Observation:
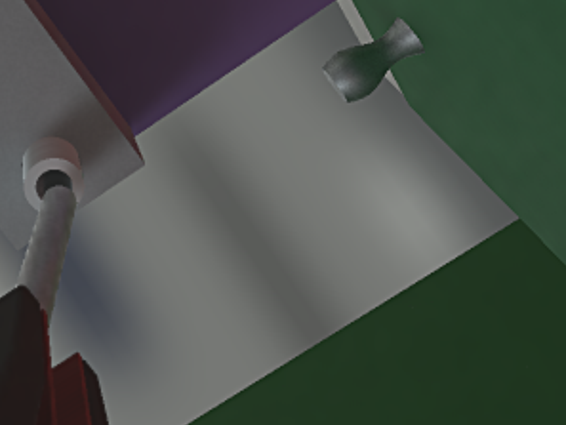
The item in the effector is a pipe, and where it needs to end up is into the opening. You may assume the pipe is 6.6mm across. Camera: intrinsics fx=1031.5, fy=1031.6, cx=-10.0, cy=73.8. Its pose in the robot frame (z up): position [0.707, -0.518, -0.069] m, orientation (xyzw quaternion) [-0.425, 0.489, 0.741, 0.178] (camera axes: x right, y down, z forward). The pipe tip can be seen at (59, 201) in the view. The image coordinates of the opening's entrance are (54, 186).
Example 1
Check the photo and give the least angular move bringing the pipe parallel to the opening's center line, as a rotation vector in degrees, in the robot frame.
[7, 2, -5]
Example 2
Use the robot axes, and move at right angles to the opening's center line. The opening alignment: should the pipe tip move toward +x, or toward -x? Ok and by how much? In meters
+x, 0.0018 m
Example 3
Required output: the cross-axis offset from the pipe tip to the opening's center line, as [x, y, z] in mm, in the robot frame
[1.8, 0.5, -0.3]
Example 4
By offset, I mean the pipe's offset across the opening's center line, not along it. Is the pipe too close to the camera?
No.
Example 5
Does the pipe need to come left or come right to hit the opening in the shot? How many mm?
Left, 0.7 mm
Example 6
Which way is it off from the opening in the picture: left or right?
Right
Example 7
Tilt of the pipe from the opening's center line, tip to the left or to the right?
right
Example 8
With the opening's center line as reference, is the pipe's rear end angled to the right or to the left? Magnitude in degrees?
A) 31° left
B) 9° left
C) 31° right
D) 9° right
B
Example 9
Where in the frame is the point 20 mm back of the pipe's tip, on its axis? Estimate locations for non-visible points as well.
(48, 245)
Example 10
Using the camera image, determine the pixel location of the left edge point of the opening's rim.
(35, 189)
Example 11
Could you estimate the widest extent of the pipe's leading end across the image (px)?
34 px
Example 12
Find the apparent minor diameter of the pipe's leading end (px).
31 px
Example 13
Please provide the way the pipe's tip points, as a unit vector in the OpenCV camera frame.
[0.17, -0.26, 0.95]
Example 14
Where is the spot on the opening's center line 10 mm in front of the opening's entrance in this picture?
(56, 206)
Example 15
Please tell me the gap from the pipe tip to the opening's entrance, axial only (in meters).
0.0035 m
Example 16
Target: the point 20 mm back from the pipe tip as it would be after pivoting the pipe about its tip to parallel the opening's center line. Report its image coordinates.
(66, 245)
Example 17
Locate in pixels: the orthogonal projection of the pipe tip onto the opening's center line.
(55, 193)
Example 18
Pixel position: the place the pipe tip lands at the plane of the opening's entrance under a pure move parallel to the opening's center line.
(58, 194)
